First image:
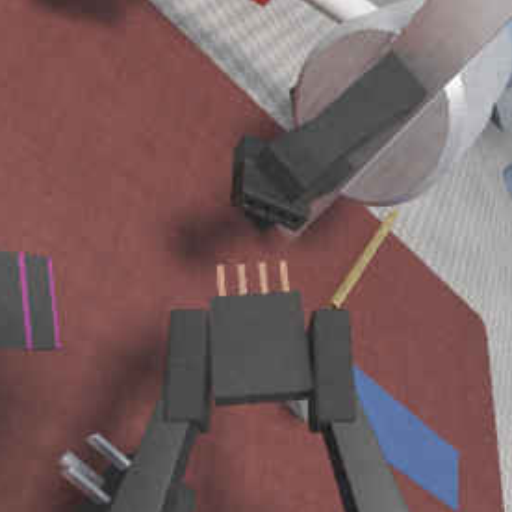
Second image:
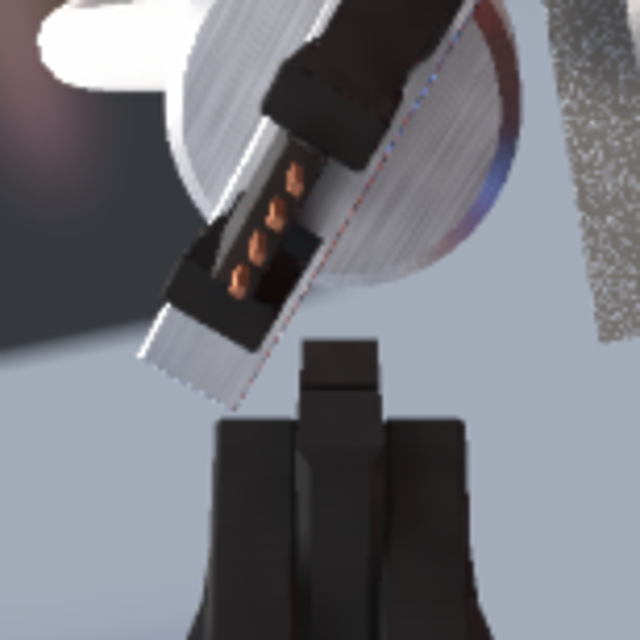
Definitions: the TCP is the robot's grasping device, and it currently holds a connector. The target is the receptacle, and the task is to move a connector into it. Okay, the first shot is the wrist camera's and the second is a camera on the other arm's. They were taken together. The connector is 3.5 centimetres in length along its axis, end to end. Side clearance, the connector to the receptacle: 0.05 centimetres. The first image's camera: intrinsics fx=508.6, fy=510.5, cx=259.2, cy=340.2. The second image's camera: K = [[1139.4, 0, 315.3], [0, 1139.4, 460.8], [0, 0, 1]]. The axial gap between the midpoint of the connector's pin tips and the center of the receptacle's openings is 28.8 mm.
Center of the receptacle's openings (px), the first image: [271, 212]
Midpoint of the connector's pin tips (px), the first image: [251, 265]
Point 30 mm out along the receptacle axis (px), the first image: [271, 299]
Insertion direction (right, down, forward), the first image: [0.01, -0.89, 0.46]
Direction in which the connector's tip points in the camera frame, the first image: [-0.08, -0.89, 0.44]
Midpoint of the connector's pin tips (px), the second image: [266, 241]
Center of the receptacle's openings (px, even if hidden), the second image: [339, 432]
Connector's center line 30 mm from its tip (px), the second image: [272, 187]
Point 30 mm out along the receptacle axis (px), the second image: [340, 319]
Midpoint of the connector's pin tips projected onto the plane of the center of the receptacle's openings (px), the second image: [251, 337]
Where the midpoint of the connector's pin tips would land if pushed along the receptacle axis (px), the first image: [253, 177]

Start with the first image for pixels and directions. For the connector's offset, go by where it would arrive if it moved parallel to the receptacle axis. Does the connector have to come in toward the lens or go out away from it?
out

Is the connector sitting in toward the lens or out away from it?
in

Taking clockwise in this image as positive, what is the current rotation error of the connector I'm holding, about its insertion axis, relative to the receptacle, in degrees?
-30°

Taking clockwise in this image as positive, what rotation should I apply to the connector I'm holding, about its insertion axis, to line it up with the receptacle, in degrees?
+30°

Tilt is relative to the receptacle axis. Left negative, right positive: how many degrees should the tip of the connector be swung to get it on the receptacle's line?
5°

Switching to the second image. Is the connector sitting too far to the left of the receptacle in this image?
Yes

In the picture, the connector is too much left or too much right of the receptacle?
Too much left
